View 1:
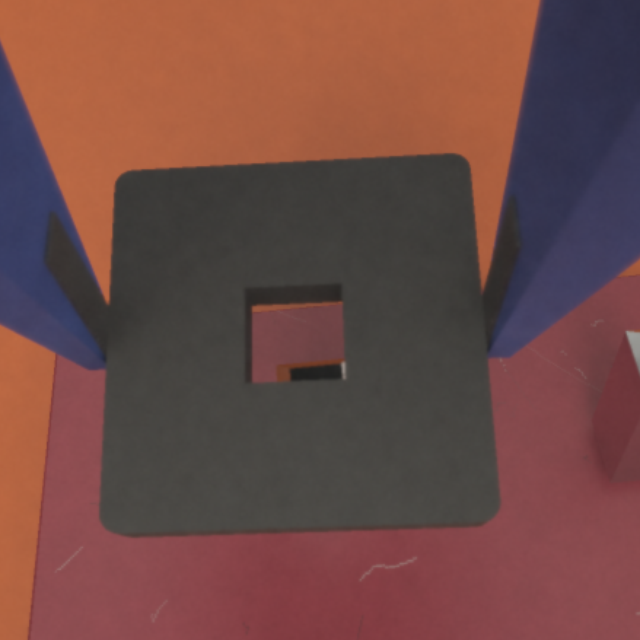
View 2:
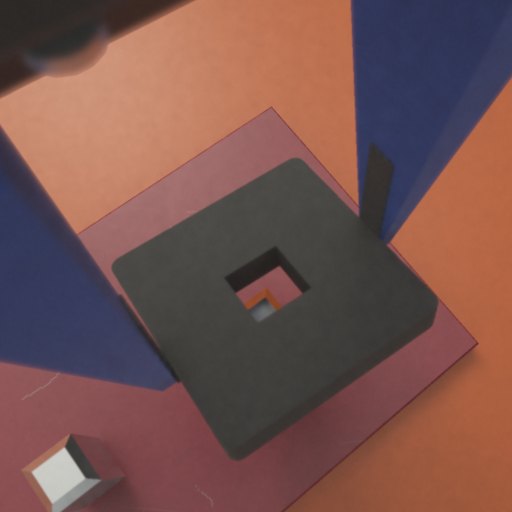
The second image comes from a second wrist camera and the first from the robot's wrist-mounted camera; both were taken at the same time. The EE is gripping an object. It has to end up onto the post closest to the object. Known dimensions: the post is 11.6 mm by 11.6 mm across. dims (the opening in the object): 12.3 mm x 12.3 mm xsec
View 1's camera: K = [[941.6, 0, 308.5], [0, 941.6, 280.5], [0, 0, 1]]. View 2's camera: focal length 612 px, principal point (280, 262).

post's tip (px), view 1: (317, 388)
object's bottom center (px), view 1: (298, 348)
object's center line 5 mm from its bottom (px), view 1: (295, 338)
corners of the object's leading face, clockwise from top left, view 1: (129, 194), (464, 176), (494, 526), (114, 538)
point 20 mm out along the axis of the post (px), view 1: (309, 307)
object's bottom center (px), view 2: (271, 301)
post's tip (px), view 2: (262, 320)
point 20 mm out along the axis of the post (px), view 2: (266, 297)
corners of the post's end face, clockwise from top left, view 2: (238, 317), (265, 297), (286, 323), (259, 344)
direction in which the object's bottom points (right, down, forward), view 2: [0.10, 0.54, 0.84]
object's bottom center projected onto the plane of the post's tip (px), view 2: (268, 314)
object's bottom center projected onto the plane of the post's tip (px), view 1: (303, 391)
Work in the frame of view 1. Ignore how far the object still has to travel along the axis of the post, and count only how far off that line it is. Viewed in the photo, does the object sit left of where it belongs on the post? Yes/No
Yes
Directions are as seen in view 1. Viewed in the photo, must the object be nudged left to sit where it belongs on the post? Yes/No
No
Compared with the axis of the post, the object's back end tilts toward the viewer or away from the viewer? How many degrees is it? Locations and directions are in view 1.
17 degrees toward
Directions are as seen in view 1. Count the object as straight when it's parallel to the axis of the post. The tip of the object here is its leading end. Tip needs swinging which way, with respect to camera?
Toward the camera.
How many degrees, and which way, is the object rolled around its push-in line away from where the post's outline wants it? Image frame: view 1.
4° clockwise.
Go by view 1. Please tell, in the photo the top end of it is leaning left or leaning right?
left
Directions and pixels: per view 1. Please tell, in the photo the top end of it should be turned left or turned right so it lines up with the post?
right
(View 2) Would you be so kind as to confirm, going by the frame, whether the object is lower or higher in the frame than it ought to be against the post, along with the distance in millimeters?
Higher, 1.4 mm
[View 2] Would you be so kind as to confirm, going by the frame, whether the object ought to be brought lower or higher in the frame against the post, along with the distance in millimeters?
Lower, 1.4 mm
